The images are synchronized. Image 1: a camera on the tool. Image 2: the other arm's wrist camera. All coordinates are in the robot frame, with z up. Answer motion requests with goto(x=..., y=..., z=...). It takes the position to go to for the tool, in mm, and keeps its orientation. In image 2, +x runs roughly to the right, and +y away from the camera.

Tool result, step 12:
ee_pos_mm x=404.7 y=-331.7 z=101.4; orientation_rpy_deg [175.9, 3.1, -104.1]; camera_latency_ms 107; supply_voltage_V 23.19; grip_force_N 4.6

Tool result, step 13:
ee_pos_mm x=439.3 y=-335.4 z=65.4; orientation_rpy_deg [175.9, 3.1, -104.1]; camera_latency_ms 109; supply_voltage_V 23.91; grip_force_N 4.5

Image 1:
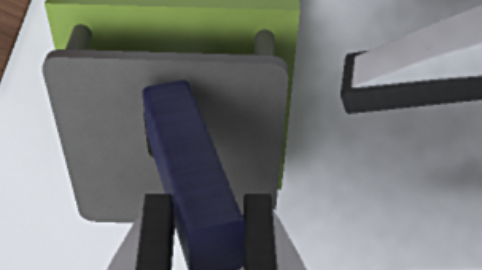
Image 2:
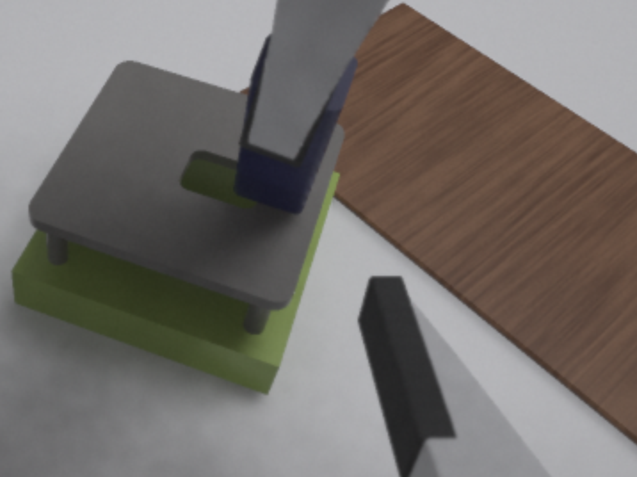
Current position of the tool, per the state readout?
x=439.3 y=-335.4 z=65.4
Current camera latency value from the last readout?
109 ms
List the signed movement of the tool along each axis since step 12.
x=34.6 y=-3.7 z=-36.0
